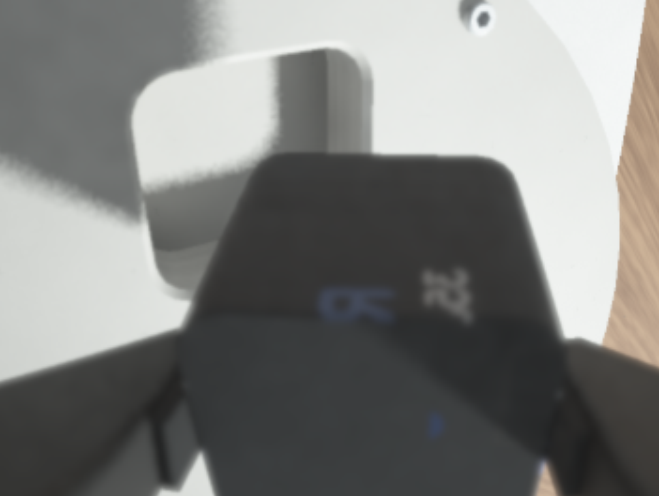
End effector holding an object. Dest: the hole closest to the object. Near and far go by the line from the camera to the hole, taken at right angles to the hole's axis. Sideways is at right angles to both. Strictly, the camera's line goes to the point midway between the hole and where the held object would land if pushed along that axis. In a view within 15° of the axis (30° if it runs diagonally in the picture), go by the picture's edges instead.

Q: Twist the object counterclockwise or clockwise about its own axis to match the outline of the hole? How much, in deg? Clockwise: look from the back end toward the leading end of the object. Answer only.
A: clockwise, 1°
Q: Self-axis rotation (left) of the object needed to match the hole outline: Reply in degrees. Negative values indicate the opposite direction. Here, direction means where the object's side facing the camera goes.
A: -1
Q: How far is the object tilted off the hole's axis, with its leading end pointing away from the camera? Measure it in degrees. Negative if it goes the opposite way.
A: 22
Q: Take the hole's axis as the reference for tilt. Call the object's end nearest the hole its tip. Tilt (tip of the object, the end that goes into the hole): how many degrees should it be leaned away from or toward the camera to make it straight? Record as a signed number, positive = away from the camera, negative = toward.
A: -22°
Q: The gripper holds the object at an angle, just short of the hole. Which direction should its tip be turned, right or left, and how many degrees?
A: Left, 26 degrees
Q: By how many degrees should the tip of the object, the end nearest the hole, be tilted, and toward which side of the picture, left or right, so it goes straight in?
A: 26° to the left
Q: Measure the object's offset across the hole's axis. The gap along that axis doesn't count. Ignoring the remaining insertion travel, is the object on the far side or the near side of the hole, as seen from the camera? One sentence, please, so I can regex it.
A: It is on the far side.
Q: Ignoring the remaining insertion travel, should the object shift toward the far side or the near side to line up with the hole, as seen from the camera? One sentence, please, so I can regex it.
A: It should shift toward the near side.
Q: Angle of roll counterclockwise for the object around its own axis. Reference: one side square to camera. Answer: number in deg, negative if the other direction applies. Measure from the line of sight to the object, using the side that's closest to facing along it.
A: 3
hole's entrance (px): (261, 176)
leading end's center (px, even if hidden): (382, 269)
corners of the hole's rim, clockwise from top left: (128, 83), (367, 43), (364, 244), (163, 304)
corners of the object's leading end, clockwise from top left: (248, 153), (518, 157), (495, 362), (270, 357)
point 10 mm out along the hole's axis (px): (291, 210)
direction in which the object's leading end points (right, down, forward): [0.02, -0.41, 0.91]
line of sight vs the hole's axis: 34°
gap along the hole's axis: 0.020 m
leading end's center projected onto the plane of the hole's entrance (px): (308, 195)
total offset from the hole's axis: 0.008 m
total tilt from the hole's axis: 33°
